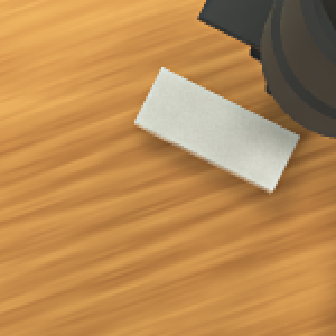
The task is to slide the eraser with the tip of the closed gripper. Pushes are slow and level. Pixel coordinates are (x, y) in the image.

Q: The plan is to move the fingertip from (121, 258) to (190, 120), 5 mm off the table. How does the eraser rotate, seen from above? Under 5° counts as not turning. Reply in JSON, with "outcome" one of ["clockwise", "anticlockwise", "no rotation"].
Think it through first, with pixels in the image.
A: In the image, it goes mostly up.
The center of mass is at (216, 130).
The push's line passes left of the center of mass.
Pushing up, left of the center of mass, turns it clockwise.
Answer: {"outcome": "clockwise"}
